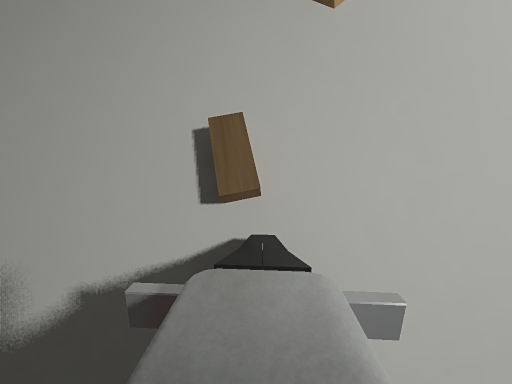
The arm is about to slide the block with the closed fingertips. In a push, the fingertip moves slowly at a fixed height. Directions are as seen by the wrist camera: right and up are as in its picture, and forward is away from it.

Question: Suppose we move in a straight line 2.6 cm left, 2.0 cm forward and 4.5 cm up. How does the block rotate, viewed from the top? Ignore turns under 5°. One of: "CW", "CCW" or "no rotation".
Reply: CW
